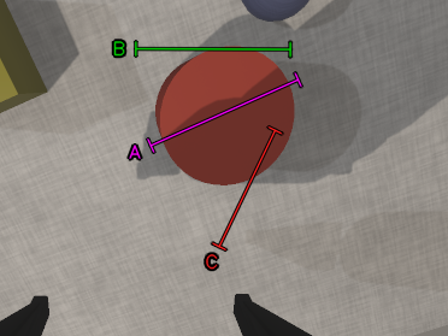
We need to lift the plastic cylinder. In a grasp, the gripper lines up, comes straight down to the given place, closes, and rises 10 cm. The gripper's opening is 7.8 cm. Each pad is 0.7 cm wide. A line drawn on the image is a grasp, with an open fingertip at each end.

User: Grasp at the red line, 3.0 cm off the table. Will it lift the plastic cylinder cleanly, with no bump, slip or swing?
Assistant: No.
